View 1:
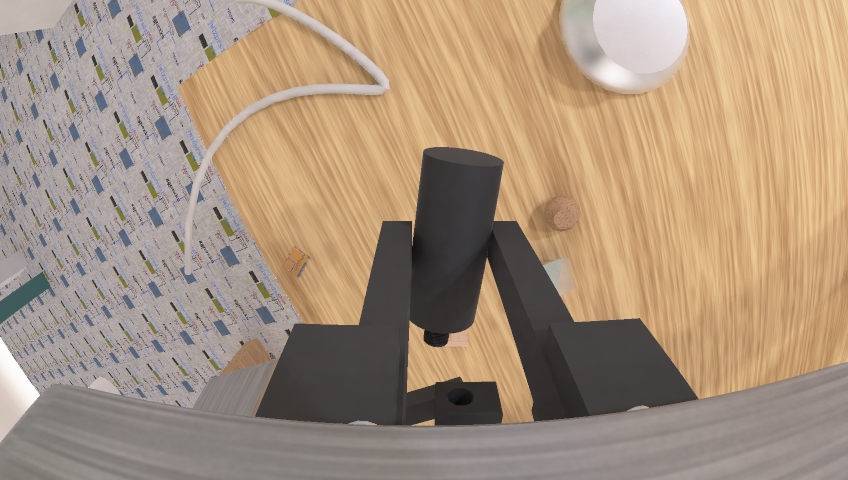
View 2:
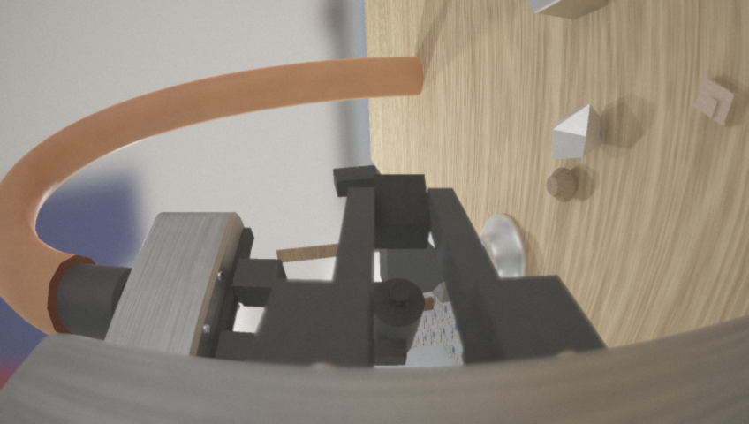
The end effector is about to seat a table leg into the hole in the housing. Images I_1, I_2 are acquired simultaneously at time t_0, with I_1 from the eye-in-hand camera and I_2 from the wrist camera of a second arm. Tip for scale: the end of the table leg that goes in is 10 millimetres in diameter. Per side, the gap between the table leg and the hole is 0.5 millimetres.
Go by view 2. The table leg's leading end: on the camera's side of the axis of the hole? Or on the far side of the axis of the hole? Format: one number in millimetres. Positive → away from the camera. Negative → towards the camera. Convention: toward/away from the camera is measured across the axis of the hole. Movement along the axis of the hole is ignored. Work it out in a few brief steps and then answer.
View 2: tip at (400, 290), hole at (400, 230)
View 1: tip at (435, 340), hole at (460, 396)
Let g be the gap along the axis, d the offset away from view 2's camera, and s the offset to the right in view 2
s ≈ 2.3 mm
In view 2 it looks 27.4 mm out along the axis: 0.64 g - 0.77 d + 0.01 s = 27.4
In view 1 it looks 20.5 mm out along the axis: 0.73 g + 0.18 d + 0.66 s = 20.5
Solving: g = 28.9 mm, d = -11.6 mm
=> -11.6
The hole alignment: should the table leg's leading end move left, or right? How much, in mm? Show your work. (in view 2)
Tip at (400, 290), hole at (400, 230)
Gap along the axis ≈ 29.1 mm
Pushed straight in, it lands at (404, 253)
Its miss has a component of 5.8 px right
Scale that way ≈ 2.48 px/mm
Offset = 5.8 / 2.48 = 2.3 mm
=> left, 2.3 mm
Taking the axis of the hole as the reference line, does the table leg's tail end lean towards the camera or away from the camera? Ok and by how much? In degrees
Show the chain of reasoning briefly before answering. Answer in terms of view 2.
Tip at (400, 290)
50 mm back along its center line: (394, 327)
If it were straight, that would be at (395, 334)
The difference has a component of 6.6 px away from the camera
At about 1.58 px/mm, that's 6.6 / 1.58 = 4.2 mm
Its tail end leans asin(4.2 / 50) = 5° that way, so its tip points towards the camera
=> away, 5°
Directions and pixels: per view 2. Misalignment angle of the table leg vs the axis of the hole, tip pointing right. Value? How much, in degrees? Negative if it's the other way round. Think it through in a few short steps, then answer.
Tip at (400, 290)
50 mm back along its center line: (394, 327)
If it were straight, that would be at (395, 334)
The difference has a component of 1.5 px left
At about 1.76 px/mm, that's 1.5 / 1.76 = 0.9 mm
Its tail end leans asin(0.9 / 50) = 1° that way, so its tip points right
=> 1
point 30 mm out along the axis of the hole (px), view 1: (466, 339)
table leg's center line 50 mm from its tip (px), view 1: (454, 217)
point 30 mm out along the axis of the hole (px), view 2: (397, 270)
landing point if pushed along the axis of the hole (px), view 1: (432, 394)
